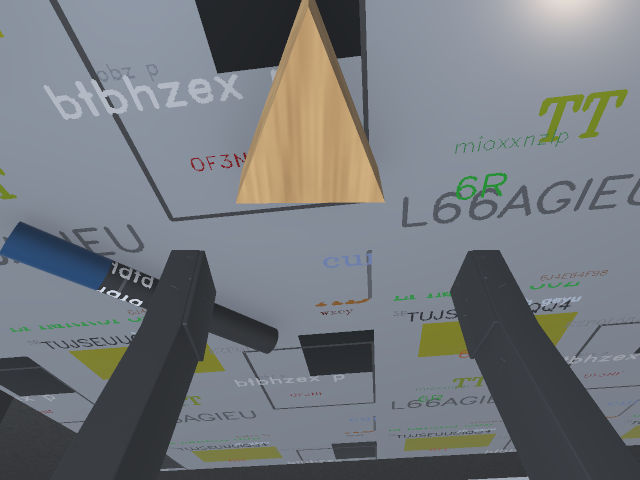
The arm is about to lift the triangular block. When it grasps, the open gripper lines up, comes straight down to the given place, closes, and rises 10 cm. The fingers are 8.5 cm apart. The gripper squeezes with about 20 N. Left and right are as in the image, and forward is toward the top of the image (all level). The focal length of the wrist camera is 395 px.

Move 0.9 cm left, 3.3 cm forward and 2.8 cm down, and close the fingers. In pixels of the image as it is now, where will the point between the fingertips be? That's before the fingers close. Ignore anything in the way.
(308, 142)

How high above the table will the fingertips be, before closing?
1.5 cm

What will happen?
It's held firmly, and lifts cleanly.
